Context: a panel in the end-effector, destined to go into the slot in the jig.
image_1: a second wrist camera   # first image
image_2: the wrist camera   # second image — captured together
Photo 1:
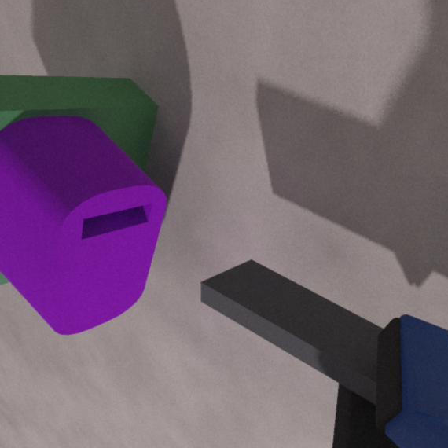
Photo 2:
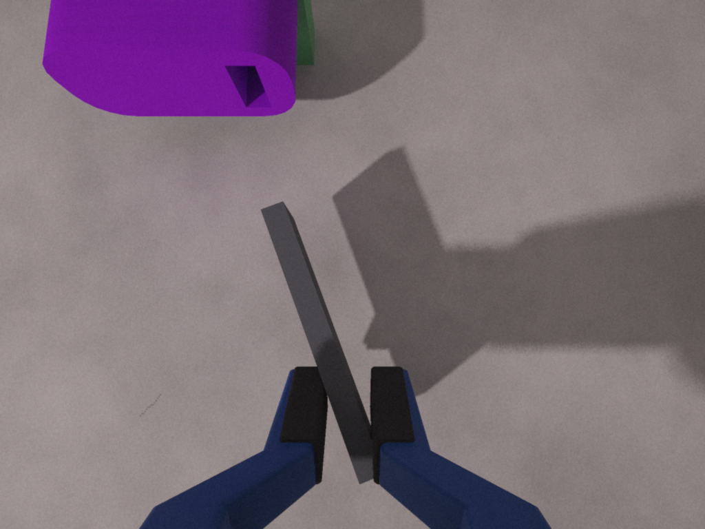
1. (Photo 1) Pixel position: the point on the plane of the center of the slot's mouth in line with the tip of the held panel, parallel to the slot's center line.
(144, 195)
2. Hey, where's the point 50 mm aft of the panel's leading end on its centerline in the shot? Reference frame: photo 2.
(334, 368)
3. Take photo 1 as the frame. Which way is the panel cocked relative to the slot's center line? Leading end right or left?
left
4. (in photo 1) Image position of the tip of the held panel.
(226, 279)
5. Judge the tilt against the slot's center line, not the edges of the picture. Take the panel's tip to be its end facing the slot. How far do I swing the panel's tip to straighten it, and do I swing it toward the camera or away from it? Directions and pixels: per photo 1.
17°, toward the camera
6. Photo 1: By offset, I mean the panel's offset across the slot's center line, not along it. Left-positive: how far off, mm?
-10.6 mm
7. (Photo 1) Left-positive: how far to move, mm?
10.6 mm
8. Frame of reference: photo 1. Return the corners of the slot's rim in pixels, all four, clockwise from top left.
(83, 219), (152, 203), (148, 221), (81, 239)
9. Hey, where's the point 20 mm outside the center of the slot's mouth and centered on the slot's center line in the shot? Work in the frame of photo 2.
(247, 149)
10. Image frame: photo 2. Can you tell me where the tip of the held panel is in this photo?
(278, 213)
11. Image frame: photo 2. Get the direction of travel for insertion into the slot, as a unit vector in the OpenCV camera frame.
[0.00, -0.99, 0.15]
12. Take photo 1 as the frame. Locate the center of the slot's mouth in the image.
(118, 220)
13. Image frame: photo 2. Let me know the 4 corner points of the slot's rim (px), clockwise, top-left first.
(224, 65), (255, 65), (271, 107), (246, 107)
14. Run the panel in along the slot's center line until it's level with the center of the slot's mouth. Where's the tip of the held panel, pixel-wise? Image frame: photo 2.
(281, 101)
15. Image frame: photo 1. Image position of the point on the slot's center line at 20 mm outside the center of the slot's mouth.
(161, 264)
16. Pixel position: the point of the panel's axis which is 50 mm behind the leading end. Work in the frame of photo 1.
(365, 356)
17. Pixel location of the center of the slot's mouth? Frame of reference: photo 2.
(250, 88)
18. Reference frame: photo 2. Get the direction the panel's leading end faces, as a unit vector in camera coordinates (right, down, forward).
[-0.36, -0.93, 0.12]
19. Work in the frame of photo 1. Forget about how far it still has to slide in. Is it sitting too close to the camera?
Yes
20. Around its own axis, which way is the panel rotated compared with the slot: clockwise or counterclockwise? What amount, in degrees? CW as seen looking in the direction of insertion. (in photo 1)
0°
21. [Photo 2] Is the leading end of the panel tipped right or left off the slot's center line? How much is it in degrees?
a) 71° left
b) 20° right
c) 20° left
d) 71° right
c
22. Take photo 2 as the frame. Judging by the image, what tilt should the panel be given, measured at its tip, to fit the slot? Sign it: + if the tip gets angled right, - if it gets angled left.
20°
